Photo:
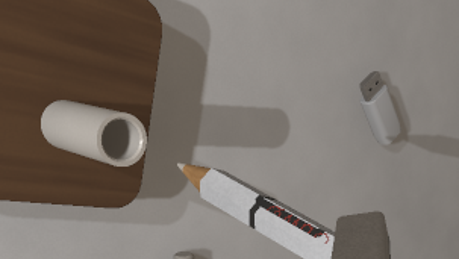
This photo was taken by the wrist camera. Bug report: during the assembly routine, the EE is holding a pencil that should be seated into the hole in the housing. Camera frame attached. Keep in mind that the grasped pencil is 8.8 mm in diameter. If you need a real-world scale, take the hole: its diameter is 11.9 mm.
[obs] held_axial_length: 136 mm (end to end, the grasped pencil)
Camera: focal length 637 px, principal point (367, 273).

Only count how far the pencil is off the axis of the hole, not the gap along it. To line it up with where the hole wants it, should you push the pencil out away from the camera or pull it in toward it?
Push out
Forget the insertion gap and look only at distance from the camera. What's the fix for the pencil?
Move it away from the camera.
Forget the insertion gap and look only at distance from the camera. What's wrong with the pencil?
Too close to the camera.
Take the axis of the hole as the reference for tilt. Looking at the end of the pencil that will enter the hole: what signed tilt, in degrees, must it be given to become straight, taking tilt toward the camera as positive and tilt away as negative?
-10°
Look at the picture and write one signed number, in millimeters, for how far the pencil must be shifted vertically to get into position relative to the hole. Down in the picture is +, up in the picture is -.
-2 mm
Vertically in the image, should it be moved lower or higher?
Higher
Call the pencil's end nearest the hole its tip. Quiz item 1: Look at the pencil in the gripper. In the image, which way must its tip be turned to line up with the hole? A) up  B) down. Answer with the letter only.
B
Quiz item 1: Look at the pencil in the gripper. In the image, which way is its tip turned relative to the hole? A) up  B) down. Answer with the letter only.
A
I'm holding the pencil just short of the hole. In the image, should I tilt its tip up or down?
Down
